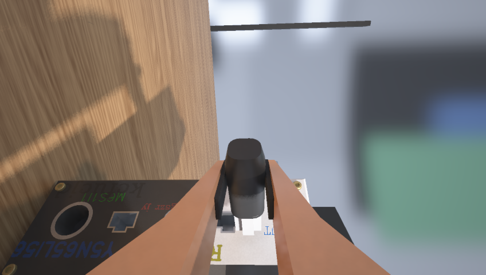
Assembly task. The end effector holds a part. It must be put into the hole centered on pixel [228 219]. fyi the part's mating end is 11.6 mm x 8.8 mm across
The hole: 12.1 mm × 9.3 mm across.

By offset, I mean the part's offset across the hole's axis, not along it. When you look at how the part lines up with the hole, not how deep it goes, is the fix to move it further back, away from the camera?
Yes

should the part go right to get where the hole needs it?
no

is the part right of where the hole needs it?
yes

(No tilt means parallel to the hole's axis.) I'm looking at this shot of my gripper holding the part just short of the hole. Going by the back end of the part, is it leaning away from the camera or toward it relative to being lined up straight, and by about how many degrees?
Away from the camera, 8°

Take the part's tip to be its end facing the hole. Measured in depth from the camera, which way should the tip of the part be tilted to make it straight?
Away from the camera

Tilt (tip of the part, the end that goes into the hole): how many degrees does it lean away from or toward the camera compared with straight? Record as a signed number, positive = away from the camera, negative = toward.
-8°
